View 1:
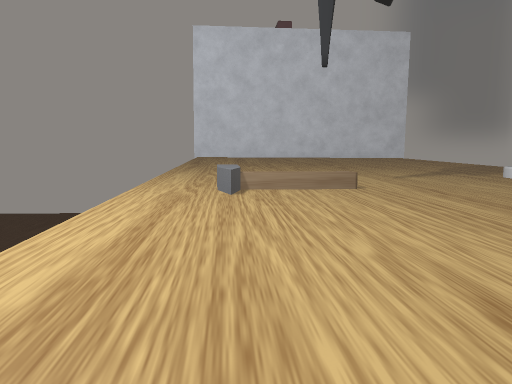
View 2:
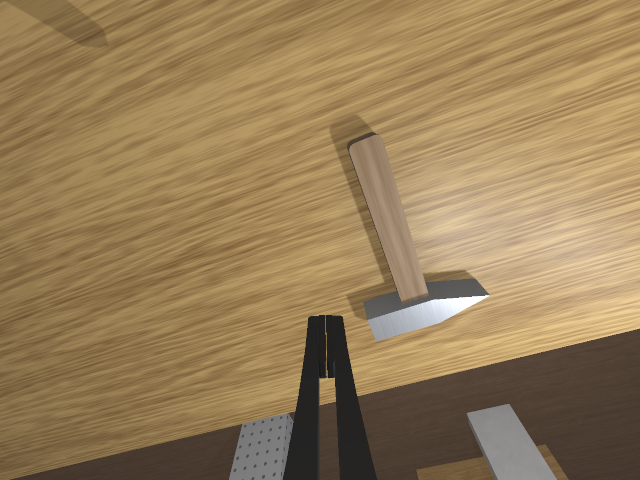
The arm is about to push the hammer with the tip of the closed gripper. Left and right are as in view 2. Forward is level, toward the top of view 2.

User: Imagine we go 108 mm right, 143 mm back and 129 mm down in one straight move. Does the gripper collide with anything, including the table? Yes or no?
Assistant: No
